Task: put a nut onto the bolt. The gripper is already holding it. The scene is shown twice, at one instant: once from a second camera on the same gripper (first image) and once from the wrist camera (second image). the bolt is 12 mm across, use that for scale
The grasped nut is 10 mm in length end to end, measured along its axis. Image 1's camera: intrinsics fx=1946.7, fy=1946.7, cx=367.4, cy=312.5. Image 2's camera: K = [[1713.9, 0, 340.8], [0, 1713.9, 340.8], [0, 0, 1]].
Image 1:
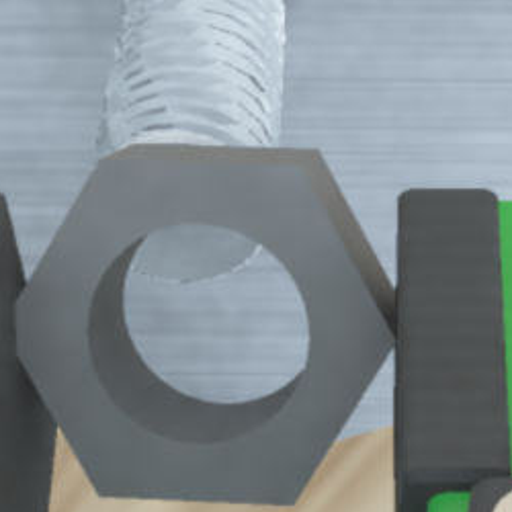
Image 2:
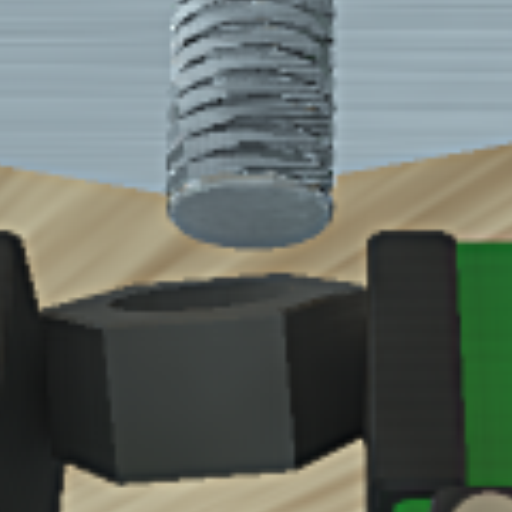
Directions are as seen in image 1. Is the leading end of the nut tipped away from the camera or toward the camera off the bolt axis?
away
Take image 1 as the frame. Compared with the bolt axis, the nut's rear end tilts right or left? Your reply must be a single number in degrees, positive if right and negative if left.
-8
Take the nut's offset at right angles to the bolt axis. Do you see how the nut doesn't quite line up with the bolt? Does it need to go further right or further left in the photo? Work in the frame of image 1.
It needs to go further left.
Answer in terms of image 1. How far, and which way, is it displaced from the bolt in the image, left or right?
3.3 mm right
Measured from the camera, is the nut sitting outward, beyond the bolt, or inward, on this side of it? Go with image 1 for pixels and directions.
Outward
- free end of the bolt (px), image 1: x=180, y=214
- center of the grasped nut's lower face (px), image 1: x=224, y=303
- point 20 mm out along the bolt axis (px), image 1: x=153, y=433
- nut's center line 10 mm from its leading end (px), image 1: x=198, y=334
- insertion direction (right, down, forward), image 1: [0.00, -0.64, 0.77]
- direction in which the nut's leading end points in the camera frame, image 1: [0.07, -0.18, 0.98]
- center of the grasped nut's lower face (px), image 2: x=201, y=296
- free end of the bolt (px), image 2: x=250, y=218
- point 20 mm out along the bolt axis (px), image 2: x=244, y=498
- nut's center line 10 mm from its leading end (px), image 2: x=214, y=441
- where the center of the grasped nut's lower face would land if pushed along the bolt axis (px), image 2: x=203, y=207
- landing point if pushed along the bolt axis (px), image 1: x=230, y=237
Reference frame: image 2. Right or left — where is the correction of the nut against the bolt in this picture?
Right
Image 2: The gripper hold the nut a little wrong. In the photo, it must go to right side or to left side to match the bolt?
Right side
